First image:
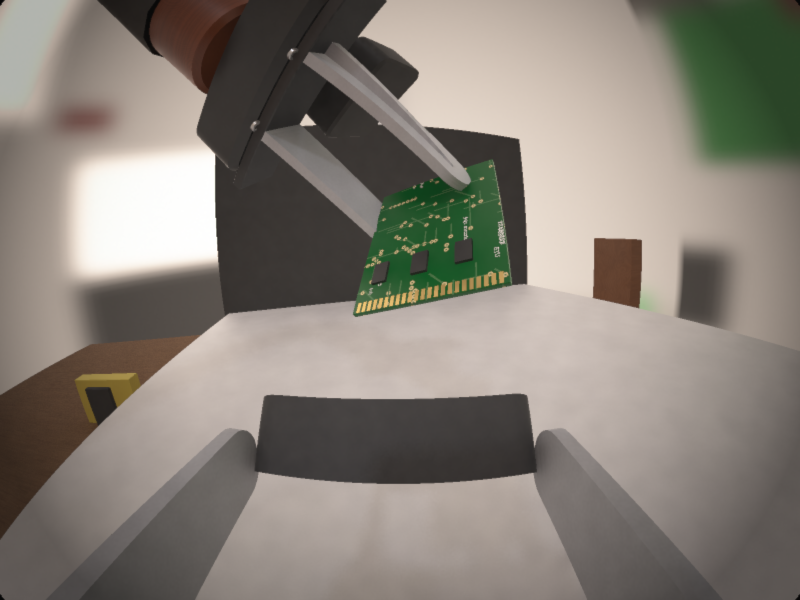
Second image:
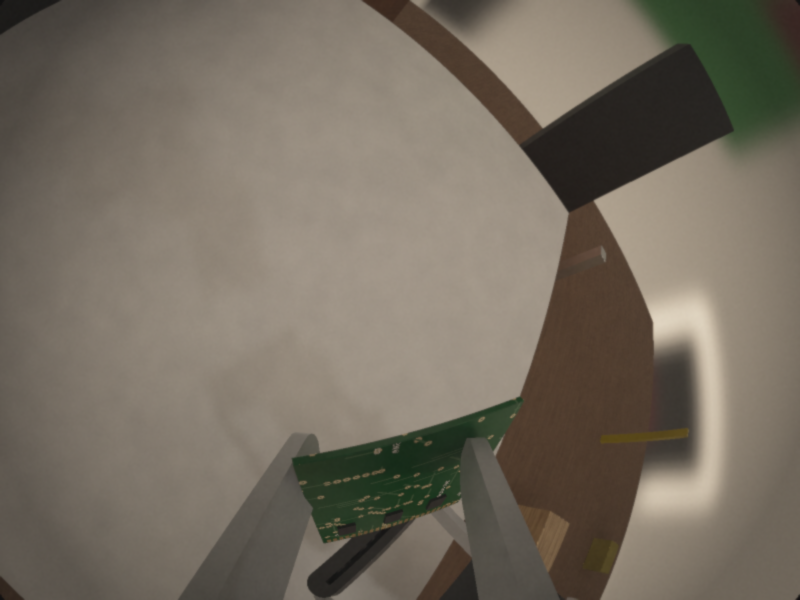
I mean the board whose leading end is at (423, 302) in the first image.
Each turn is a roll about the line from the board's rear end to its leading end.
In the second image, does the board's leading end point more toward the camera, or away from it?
Away
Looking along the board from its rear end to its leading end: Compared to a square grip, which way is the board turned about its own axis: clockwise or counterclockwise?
Counterclockwise
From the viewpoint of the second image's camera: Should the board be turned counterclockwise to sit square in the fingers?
No
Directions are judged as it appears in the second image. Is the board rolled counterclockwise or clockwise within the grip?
Counterclockwise
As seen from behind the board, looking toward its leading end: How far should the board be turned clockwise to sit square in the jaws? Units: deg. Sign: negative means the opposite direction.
23
